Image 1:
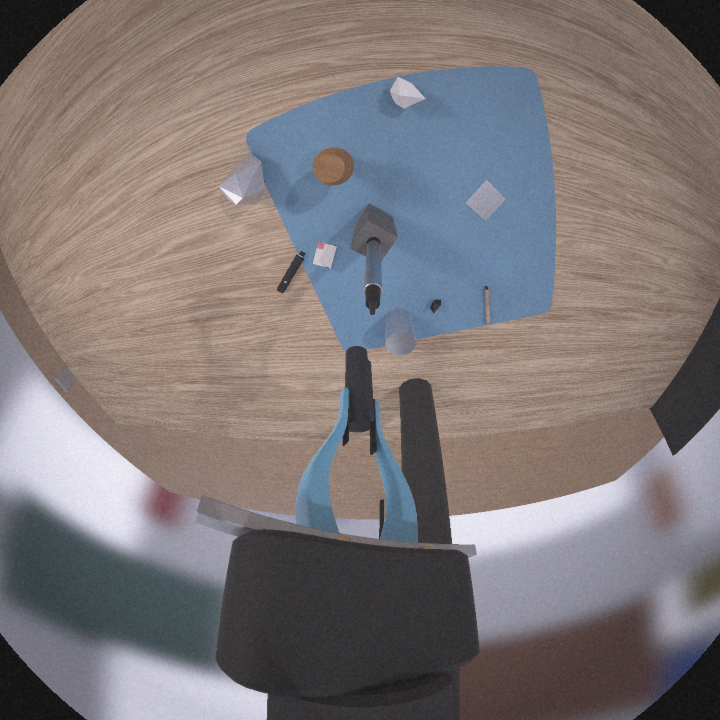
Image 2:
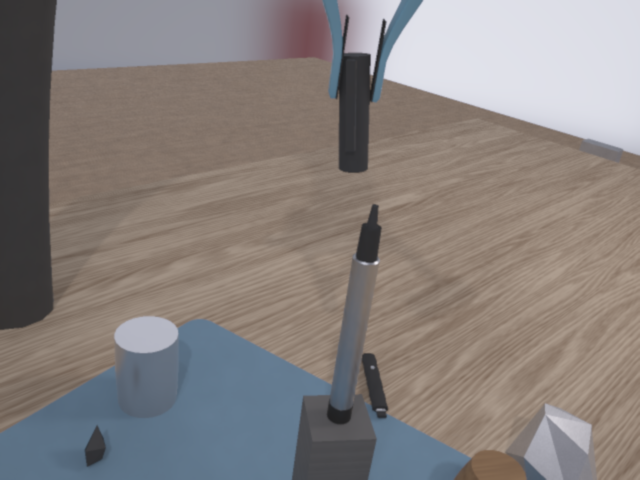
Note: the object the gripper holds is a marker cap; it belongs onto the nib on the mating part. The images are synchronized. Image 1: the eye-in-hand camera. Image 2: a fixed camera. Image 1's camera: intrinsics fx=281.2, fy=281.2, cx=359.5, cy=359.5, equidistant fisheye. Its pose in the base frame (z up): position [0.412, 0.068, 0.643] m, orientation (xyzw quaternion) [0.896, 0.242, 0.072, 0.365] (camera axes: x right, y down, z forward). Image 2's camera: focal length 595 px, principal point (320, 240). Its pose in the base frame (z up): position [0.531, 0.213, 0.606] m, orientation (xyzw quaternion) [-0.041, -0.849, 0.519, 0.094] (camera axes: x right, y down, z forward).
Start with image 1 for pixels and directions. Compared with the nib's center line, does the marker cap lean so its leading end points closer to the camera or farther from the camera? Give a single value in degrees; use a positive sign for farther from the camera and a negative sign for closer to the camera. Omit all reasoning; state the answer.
-7
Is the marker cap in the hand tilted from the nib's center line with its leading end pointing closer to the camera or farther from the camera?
Closer
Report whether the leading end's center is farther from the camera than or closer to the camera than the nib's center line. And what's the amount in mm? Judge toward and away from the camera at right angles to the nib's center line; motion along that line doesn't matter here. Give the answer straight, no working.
26 mm farther
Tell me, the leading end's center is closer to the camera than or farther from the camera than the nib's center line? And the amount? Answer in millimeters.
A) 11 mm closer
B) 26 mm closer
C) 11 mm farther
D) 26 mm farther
D
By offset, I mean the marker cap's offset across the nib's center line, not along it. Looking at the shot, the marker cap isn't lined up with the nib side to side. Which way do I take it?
Right
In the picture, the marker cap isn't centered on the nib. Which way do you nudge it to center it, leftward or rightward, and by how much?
Rightward, 8 mm
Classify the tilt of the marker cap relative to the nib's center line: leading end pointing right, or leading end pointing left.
Left
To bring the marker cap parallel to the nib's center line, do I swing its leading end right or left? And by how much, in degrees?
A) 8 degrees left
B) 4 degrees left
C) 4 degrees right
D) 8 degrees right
C
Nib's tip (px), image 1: (372, 313)
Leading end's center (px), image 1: (356, 352)
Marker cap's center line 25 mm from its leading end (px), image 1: (357, 386)
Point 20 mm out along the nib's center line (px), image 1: (372, 334)
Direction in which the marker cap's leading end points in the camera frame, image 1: [-0.02, -0.77, 0.64]
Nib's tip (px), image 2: (375, 205)
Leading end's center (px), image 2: (353, 168)
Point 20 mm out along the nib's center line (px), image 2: (383, 161)
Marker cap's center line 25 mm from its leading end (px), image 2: (354, 114)
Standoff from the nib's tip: 6 mm
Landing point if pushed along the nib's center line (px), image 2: (351, 181)
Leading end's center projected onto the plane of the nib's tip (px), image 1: (357, 346)
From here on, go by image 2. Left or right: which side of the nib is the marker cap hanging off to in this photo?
left
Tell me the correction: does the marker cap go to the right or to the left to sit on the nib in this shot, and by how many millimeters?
To the right, 12 millimeters
